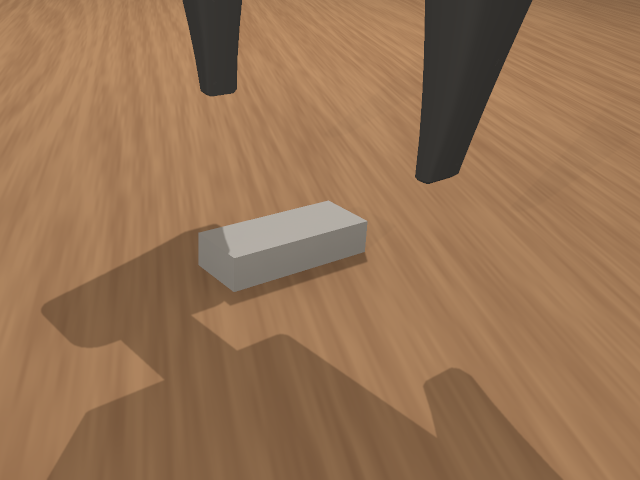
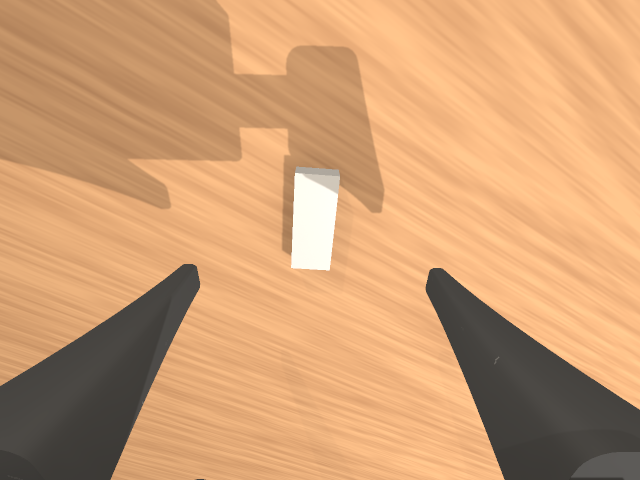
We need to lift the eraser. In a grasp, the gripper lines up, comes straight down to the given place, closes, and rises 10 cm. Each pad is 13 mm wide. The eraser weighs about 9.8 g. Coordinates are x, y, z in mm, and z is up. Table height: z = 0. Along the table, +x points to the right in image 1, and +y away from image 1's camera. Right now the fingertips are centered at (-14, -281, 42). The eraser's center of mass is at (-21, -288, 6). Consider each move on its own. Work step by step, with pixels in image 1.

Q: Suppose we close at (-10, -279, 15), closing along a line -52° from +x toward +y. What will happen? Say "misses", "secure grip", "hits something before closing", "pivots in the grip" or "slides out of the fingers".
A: Open fingertips: (240, 163) and (423, 264)
Their height above the table: 15 mm
Way in: clear.
Between the pads: nothing. They close 4 mm short of it.
Answer: misses

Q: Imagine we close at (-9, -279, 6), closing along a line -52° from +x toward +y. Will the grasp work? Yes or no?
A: Open fingertips: (242, 185) and (422, 291)
Their height above the table: 6 mm
Way in: clear.
The fingers overlap it by 5 mm from their tips.
Width at the pads: 20 mm
Once gripped, the pads press on it head-on.
Weight: about 9.8 g
Center of mass: (284, 242), 15 mm horizontally from the middle of where it's gripped
The pads can hold that.
Answer: Yes

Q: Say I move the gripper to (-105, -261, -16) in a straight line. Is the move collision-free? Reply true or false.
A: Path of the gripper's tip: (312, 130) to (57, 254)
Height above the table: 42 mm to -16 mm
After 58 mm, a finger hits the eraser at (240, 255).
Answer: false
